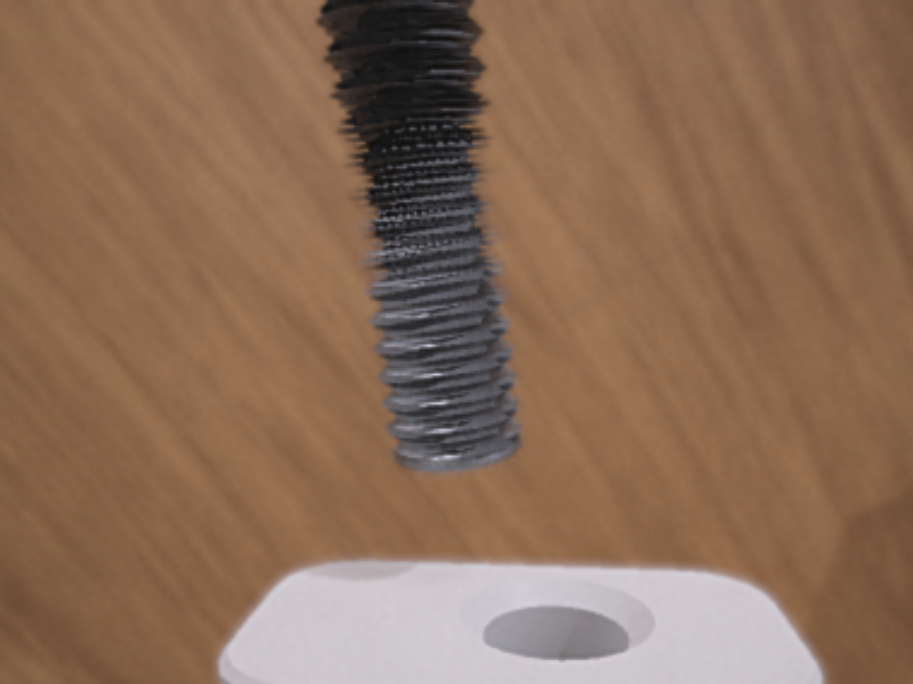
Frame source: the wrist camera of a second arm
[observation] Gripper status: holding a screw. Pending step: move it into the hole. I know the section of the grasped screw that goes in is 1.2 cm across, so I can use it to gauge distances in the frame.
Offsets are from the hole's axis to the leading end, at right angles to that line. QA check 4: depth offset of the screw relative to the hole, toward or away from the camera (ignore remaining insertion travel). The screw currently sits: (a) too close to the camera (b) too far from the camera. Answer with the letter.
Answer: b
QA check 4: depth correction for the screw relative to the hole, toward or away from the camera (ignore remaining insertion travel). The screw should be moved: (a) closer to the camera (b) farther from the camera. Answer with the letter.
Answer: a
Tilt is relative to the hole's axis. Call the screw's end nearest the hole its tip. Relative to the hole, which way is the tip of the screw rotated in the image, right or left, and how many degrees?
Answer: Right, 7 degrees
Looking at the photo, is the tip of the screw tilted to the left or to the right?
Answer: To the right.
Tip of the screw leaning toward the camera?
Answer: No
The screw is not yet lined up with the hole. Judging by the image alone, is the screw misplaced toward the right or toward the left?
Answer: Toward the left
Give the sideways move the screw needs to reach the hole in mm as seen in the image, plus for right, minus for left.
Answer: +8.9 mm
